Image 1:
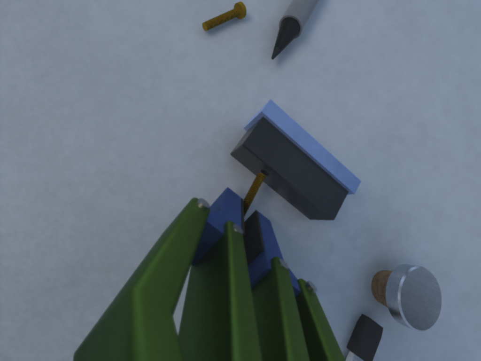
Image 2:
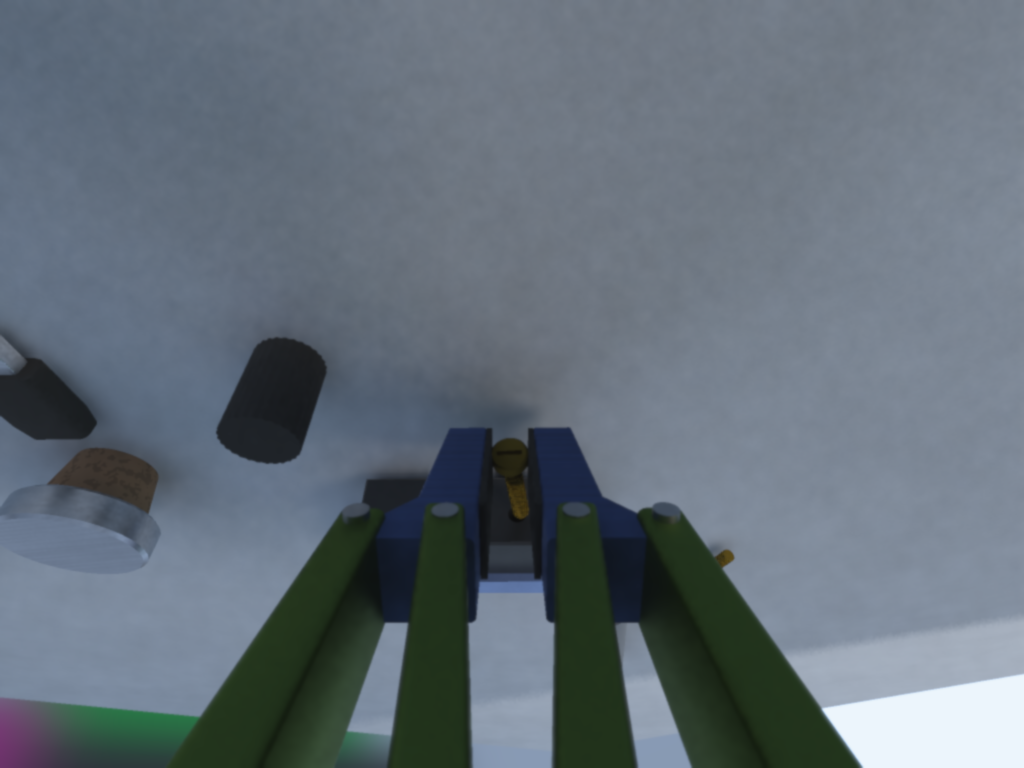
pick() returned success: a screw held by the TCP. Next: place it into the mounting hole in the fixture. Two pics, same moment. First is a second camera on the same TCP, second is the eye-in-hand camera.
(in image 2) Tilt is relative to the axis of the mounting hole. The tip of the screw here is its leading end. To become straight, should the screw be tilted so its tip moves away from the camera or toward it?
It should be tilted so its tip moves toward the camera.
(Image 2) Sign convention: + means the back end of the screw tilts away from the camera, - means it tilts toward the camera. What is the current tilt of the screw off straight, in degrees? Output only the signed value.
-3
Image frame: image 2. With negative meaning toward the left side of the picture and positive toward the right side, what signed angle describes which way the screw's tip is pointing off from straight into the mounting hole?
+5°
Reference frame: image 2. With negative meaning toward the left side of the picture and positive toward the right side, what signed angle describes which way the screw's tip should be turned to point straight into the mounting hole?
-5°
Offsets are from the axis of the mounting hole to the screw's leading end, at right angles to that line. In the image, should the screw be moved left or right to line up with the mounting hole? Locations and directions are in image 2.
Left
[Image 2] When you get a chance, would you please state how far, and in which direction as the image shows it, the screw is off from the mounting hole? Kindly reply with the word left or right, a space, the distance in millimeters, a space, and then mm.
right 1.1 mm
